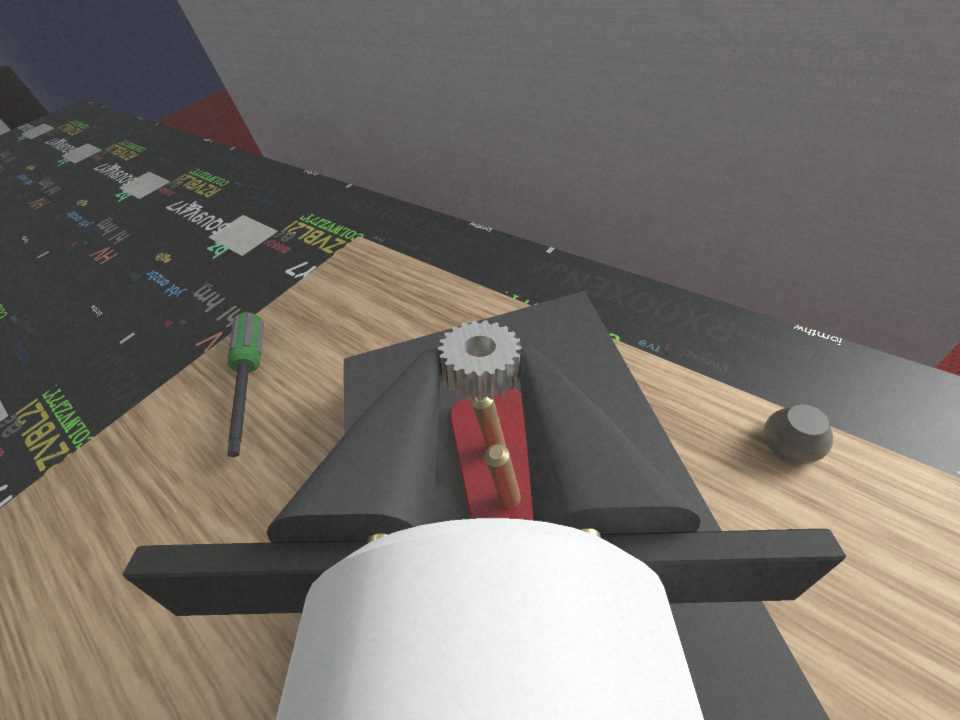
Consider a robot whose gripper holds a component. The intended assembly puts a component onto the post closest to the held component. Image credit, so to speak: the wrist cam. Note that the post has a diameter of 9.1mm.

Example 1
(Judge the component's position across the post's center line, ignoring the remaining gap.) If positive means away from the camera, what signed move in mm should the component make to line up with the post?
-5.6 mm

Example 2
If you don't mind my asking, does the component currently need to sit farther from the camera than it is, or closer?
closer

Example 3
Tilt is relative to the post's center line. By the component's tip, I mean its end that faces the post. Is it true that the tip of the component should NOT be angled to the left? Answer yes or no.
yes

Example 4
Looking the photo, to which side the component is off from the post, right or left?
Right

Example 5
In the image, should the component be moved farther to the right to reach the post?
No

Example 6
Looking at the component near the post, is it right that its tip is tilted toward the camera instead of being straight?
Yes

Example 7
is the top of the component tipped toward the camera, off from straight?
no

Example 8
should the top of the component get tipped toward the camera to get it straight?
yes
